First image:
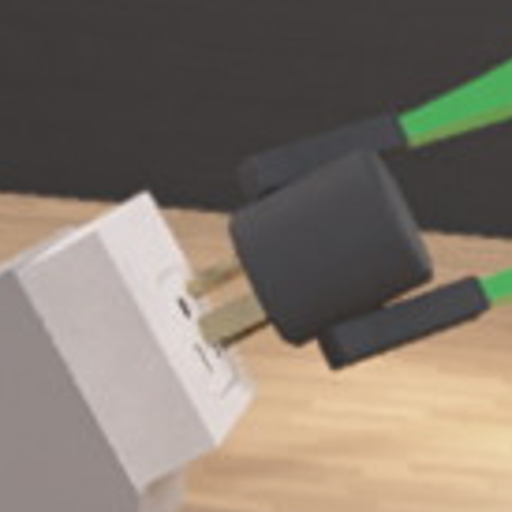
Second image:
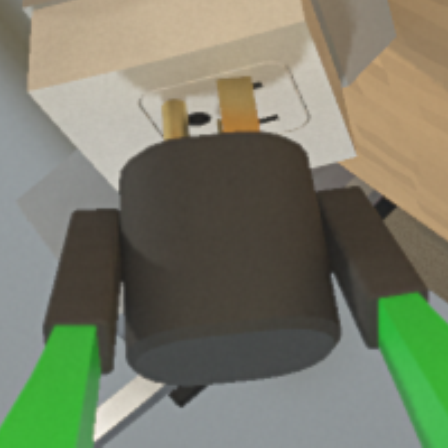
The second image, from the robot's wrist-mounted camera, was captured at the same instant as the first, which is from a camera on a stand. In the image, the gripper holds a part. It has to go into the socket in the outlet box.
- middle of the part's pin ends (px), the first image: (199, 314)
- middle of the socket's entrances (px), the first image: (197, 331)
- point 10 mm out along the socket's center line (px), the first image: (236, 310)
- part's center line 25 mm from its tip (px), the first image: (299, 264)
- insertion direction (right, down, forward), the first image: [-0.87, 0.47, 0.15]
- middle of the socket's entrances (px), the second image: (227, 112)
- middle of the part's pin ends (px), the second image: (205, 101)
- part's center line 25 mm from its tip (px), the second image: (219, 219)
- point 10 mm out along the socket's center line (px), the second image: (232, 157)
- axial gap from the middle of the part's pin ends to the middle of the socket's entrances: 0.6 mm
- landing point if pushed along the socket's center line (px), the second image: (205, 99)
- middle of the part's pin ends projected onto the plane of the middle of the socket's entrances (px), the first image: (197, 316)
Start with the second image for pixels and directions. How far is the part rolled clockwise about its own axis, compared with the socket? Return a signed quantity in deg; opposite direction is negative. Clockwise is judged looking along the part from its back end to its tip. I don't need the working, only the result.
17.1
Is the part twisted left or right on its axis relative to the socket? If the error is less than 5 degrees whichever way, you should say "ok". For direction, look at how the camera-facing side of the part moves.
right
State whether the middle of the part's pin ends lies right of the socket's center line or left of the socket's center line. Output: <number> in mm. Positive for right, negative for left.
-3.8
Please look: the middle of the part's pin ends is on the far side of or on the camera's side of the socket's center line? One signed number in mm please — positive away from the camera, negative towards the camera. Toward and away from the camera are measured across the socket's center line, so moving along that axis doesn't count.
-5.5
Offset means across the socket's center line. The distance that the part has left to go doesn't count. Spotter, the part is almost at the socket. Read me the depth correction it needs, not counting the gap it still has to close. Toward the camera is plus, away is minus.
-5.5 mm
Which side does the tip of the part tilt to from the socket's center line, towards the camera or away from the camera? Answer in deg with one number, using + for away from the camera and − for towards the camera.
2.9
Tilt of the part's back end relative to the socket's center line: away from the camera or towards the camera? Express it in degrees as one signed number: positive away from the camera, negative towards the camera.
-2.9
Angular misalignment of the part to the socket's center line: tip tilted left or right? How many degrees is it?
0.9 degrees left
